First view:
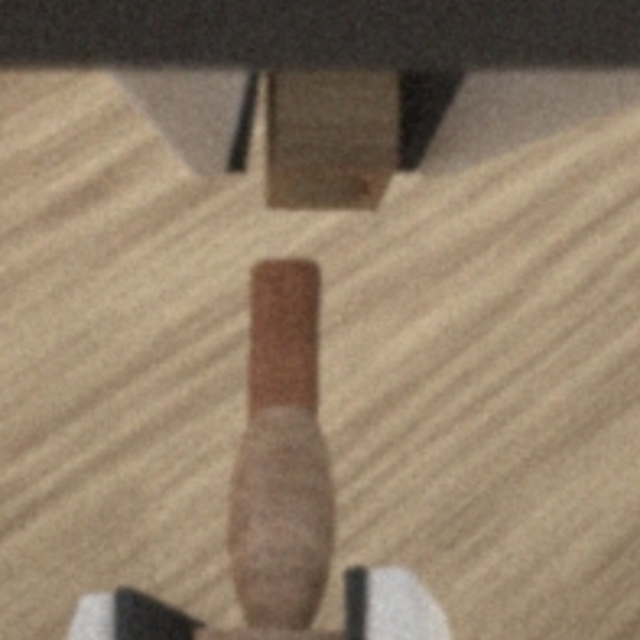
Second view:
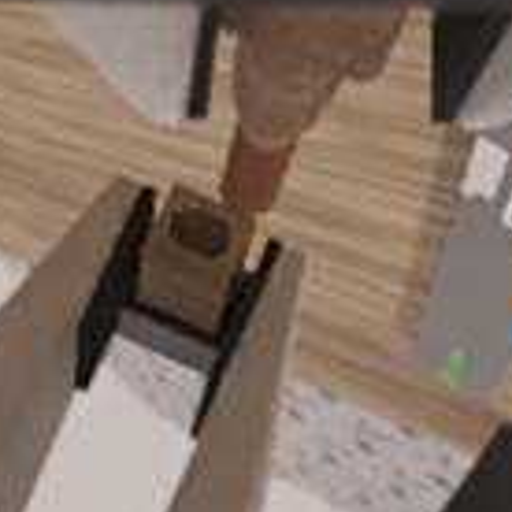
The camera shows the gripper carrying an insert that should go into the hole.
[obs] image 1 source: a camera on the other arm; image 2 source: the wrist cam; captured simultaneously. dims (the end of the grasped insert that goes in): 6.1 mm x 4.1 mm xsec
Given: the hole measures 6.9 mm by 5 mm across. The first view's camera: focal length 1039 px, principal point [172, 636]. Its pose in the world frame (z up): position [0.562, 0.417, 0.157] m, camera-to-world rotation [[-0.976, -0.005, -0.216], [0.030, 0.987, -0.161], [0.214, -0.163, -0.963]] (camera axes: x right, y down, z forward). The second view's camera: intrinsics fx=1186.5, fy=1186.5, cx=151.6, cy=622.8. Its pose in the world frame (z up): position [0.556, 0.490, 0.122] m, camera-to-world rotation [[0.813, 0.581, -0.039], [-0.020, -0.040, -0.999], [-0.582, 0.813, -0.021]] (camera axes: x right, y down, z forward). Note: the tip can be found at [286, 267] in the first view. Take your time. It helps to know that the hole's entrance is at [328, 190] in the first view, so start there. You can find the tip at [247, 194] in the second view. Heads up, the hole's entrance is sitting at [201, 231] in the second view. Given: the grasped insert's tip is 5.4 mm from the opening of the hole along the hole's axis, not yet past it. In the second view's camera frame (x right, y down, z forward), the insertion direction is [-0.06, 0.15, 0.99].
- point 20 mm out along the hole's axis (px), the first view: [329, 428]
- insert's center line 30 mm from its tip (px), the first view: [280, 616]
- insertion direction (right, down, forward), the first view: [0.00, -1.00, 0.03]
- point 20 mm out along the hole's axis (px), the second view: [224, 124]
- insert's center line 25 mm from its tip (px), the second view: [298, 34]
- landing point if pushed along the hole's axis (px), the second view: [240, 220]
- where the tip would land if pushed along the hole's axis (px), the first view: [285, 205]

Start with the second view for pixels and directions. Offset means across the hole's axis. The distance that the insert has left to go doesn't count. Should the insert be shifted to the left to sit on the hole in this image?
Yes

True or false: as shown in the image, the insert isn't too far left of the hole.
True

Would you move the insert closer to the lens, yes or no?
Yes

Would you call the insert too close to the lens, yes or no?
No

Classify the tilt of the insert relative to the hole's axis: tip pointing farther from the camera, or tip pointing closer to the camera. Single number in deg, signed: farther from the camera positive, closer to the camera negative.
-1
